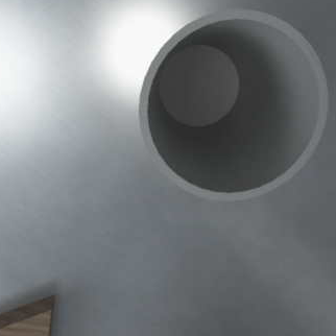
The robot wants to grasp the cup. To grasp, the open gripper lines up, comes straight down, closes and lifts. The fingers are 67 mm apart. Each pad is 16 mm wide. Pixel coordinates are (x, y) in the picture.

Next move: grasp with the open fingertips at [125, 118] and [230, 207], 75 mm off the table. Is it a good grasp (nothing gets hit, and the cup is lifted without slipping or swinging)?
No.
